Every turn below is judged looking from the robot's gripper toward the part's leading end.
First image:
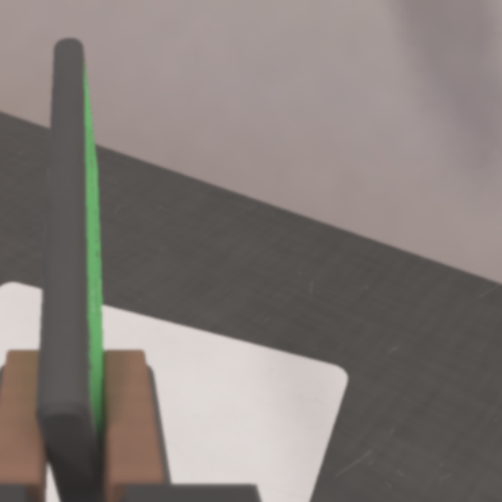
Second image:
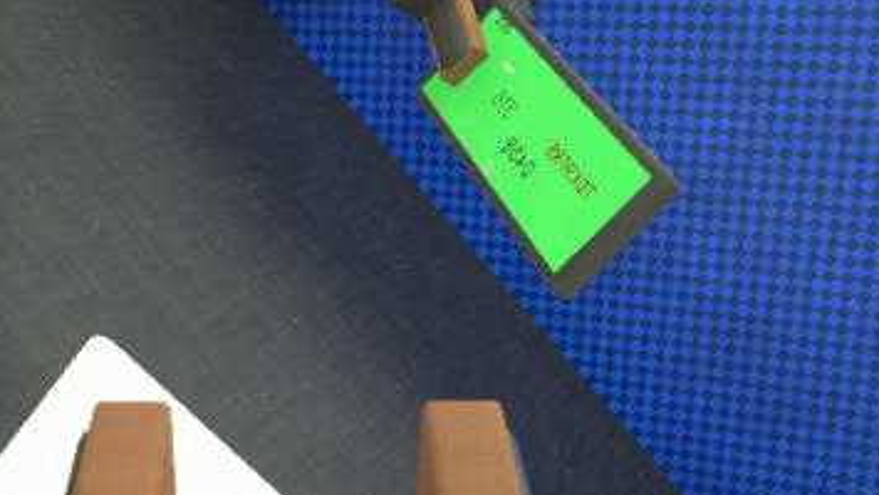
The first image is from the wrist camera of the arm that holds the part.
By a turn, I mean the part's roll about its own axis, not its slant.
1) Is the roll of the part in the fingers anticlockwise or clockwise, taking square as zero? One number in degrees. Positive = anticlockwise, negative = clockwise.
6.6
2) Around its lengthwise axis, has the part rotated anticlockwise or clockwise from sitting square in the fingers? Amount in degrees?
anticlockwise, 6.6°
